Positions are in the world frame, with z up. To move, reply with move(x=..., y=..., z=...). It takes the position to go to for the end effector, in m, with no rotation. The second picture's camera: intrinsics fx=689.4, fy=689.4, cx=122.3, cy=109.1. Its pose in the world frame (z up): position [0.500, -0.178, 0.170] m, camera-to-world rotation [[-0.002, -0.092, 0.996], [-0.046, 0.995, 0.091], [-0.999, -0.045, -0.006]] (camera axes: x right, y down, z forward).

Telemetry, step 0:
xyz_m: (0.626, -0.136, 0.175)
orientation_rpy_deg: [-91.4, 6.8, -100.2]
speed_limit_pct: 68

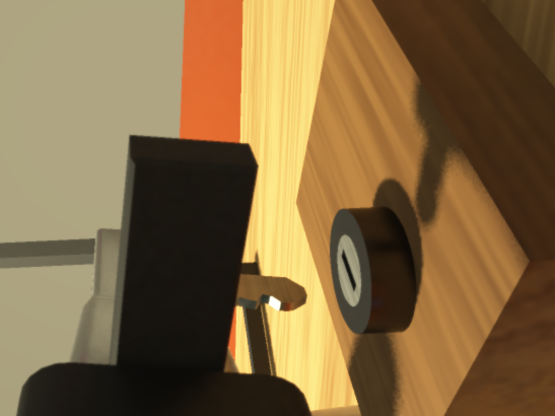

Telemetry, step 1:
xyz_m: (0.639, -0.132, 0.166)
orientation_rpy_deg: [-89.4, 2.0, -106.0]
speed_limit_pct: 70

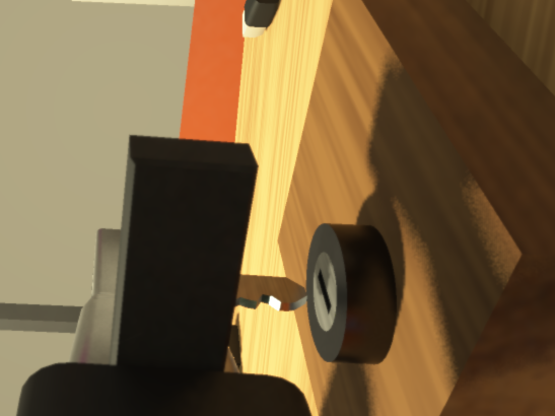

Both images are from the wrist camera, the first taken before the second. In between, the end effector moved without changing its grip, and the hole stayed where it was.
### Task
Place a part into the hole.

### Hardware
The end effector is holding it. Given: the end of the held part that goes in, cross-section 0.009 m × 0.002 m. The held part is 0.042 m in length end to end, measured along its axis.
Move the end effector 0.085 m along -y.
move(x=0.639, y=-0.217, z=0.166)
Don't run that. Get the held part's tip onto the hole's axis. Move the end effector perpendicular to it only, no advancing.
move(x=0.635, y=-0.135, z=0.166)
